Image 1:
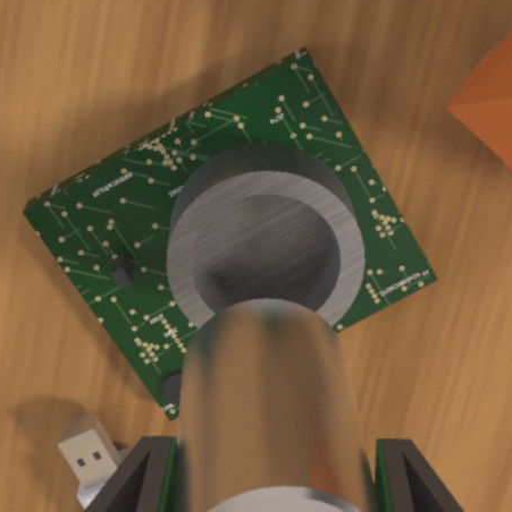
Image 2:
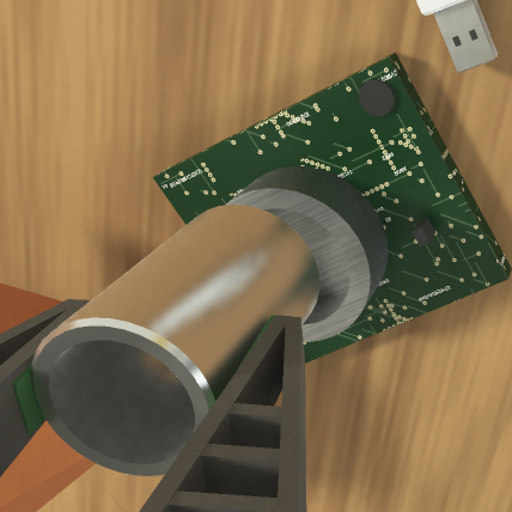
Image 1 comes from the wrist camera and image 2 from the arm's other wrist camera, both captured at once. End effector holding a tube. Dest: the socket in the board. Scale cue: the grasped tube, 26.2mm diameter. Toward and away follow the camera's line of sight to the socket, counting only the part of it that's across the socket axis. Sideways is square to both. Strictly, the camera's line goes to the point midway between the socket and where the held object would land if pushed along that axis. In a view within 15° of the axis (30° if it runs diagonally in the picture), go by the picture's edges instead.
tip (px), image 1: (265, 372)
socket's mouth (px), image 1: (266, 263)
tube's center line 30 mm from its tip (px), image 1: (274, 497)
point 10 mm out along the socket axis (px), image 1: (268, 290)
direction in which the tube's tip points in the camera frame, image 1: [-0.07, -0.29, 0.95]
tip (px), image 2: (249, 272)
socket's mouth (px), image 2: (287, 268)
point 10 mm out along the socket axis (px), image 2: (270, 288)
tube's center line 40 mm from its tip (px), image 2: (141, 384)
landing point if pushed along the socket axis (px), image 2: (289, 230)
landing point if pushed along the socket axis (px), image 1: (260, 307)

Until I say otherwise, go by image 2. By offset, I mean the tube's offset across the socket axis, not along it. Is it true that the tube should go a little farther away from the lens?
Yes

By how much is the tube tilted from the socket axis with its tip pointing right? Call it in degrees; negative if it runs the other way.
0.0
